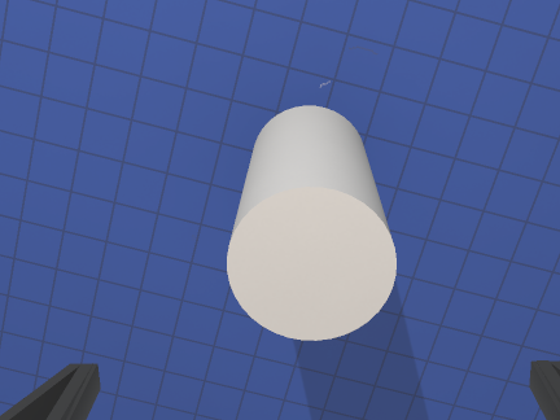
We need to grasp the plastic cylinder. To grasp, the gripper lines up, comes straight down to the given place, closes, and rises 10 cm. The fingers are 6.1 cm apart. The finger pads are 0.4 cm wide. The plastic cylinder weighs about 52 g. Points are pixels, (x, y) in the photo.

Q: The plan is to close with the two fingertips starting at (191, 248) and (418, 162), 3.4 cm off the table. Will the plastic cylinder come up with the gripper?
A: Yes
